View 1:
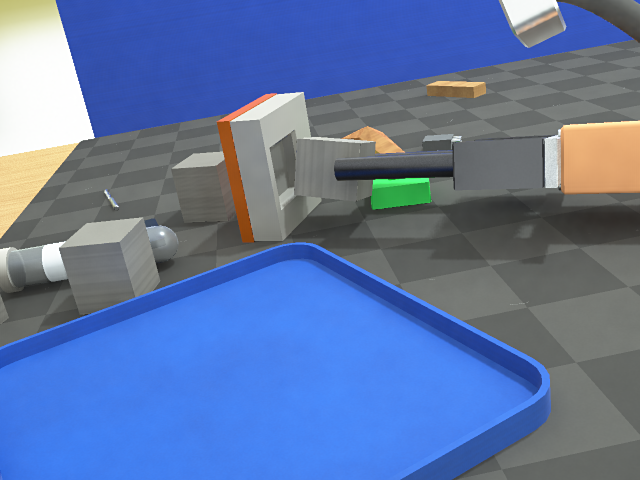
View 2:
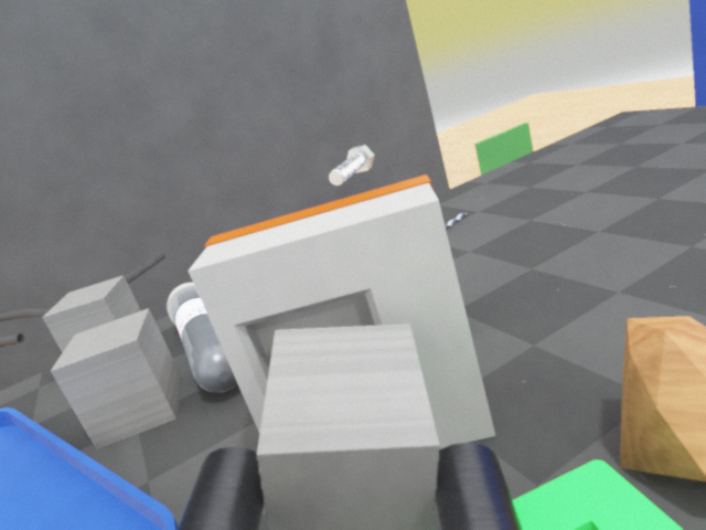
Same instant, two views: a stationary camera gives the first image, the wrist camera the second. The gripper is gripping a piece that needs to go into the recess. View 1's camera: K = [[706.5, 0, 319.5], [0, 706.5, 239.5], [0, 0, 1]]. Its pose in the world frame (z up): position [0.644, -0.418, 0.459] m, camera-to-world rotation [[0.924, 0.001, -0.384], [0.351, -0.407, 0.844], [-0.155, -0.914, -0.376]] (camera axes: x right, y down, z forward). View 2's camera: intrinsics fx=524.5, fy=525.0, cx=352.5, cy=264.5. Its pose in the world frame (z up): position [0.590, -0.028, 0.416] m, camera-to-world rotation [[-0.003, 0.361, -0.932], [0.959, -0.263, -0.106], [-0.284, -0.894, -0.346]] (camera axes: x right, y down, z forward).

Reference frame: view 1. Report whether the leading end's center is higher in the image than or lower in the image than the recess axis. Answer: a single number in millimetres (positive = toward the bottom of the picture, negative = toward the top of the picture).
-1.8

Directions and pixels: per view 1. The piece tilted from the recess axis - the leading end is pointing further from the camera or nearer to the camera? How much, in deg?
3° nearer

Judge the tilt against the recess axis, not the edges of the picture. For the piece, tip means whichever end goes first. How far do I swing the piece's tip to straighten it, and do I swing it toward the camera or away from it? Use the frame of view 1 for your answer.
3°, away from the camera

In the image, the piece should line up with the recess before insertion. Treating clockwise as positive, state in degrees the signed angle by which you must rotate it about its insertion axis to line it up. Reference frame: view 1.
-15°

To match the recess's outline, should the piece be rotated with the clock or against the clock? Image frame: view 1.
against

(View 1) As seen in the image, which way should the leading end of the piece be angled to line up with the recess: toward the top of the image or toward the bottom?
bottom

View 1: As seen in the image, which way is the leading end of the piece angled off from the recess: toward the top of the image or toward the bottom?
top

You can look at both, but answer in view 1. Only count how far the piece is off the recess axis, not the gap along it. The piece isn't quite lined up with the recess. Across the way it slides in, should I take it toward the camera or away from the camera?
toward

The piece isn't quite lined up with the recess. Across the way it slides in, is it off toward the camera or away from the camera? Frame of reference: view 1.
away
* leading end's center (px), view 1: (305, 165)
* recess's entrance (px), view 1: (288, 168)
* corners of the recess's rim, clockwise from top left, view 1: (271, 150), (294, 133), (303, 185), (282, 205)
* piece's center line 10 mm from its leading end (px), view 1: (321, 166)
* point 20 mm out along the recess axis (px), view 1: (319, 167)
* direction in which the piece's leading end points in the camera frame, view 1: [-0.94, -0.12, 0.32]
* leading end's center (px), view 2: (344, 379)
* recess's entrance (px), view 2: (323, 366)
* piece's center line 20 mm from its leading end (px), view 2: (347, 439)
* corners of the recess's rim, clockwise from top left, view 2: (243, 329), (365, 297), (398, 401), (285, 429)
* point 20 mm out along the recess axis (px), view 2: (318, 413)
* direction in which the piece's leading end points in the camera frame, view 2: [-0.04, -0.48, 0.88]
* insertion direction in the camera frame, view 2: [0.00, -0.36, 0.93]
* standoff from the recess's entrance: 8.5 mm
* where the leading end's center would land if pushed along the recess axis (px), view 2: (345, 361)
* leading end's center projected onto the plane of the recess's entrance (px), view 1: (292, 165)

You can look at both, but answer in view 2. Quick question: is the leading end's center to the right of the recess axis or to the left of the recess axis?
right

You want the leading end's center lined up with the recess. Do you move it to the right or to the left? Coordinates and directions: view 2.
left
